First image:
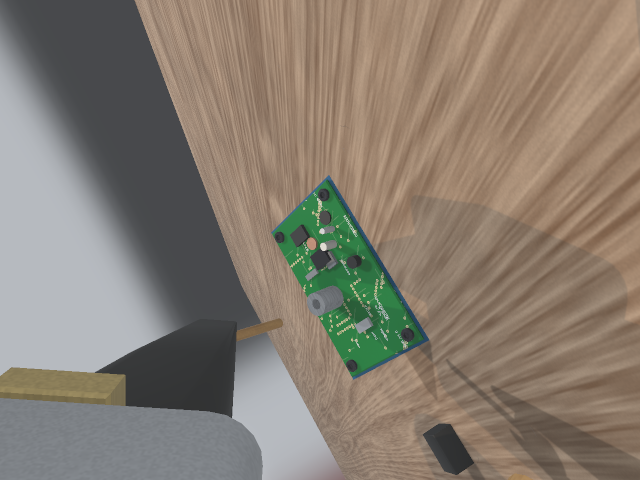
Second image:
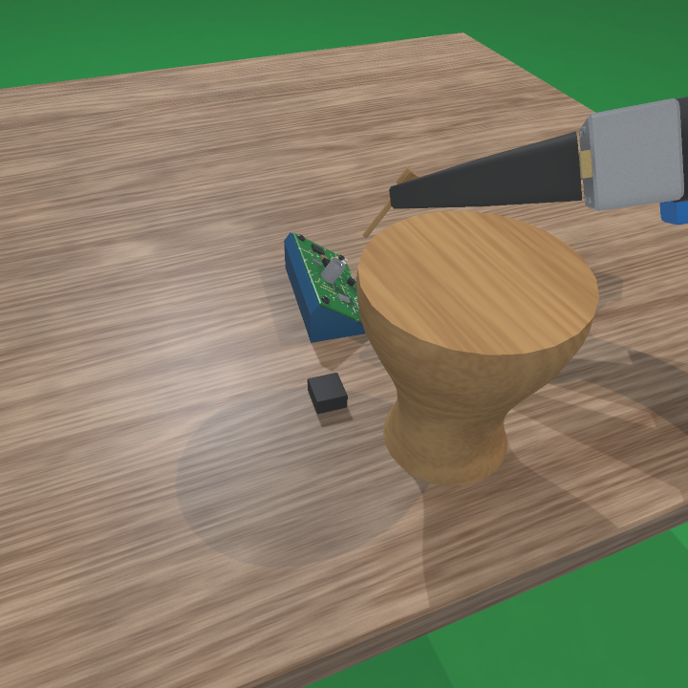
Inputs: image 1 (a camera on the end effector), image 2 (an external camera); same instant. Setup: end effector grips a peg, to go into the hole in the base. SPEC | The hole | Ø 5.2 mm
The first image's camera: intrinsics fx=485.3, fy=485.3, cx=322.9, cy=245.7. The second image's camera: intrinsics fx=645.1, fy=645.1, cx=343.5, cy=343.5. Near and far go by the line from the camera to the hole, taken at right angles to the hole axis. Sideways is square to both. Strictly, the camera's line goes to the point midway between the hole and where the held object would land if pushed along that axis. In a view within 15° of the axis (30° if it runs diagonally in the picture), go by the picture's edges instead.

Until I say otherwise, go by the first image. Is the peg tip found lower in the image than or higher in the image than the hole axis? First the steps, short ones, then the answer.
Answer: Tip at x=279, y=322, hole at x=315, y=304
Gap along the axis ≈ 28.1 mm
Pushed straight in, it lands at x=319, y=305
Its miss has a component of 2.5 px toward the bottom of the picture
Scale that way ≈ 2.01 px/mm
Offset = 2.5 / 2.01 = 1.2 mm
Answer: lower
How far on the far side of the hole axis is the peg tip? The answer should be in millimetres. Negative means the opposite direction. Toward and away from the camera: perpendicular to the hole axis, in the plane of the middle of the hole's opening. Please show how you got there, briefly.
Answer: The first image: tip at x=279, y=322, hole at x=315, y=304
The second image: tip at x=364, y=236, hole at x=339, y=263
Let g be the gap along the axis, d the offset away from the first image's camera, and s the offset downward in the first image
s ≈ 1.3 mm
In the first image it looks 18.3 mm out along the axis: 0.7 g + 0.71 d = 18.3
In the second image it looks 26.4 mm out along the axis: 0.94 g - 0.14 d - 0.31 s = 26.4
Solving: g = 28.2 mm, d = -2.0 mm
Answer: -2.0
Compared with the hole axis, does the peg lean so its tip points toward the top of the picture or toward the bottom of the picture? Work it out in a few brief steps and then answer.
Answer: Tip at x=279, y=322
20 mm back along its center line: x=246, y=333
If it were straight, that would be at x=246, y=336
The difference has a component of 3.7 px toward the top of the picture
At about 2.36 px/mm, that's 3.7 / 2.36 = 1.6 mm
Its back end leans asin(1.6 / 20) = 5° that way, so its tip points toward the bottom of the picture
Answer: down
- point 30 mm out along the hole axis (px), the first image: x=273, y=322
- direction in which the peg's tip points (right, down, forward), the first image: [0.65, -0.10, 0.75]
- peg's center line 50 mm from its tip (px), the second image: x=408, y=180
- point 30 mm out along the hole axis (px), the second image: x=363, y=232
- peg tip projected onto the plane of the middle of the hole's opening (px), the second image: x=341, y=265
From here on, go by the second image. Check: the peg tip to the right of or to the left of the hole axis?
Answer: right
